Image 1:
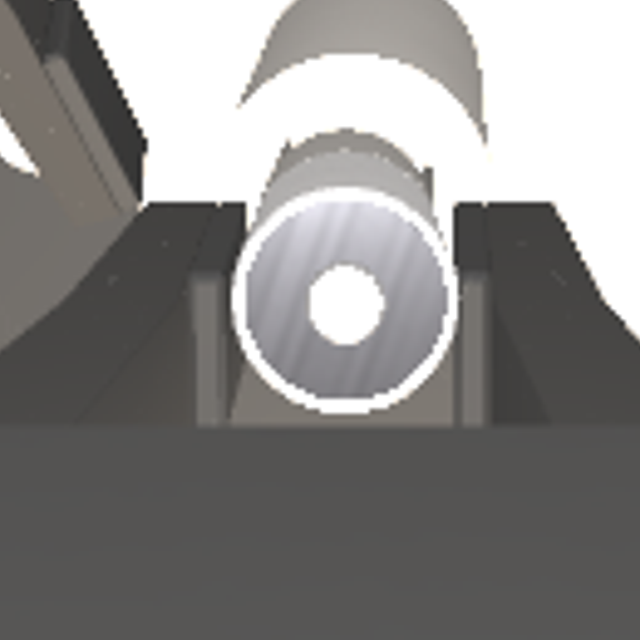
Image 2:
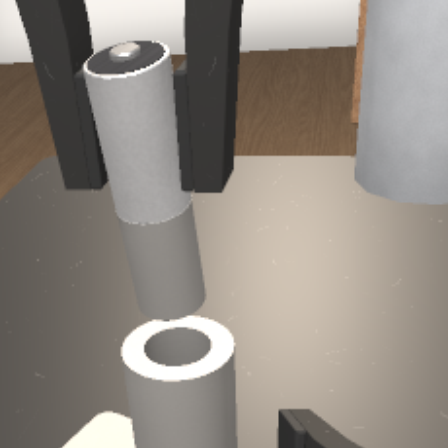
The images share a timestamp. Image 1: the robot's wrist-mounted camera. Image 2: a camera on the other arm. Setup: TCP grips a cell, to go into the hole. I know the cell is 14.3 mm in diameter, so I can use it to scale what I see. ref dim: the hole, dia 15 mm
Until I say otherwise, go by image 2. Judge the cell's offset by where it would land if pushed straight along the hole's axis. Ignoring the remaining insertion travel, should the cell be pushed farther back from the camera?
Yes.

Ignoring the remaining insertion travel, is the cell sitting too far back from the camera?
No.

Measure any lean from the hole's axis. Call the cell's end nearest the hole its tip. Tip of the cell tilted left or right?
Right

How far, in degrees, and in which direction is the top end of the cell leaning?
5° to the left

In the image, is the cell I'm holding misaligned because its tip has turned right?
Yes

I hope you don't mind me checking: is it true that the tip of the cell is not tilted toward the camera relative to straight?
Yes

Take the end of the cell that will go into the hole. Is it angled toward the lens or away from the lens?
Away from the lens

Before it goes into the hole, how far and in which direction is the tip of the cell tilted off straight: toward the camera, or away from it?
7° away from the camera
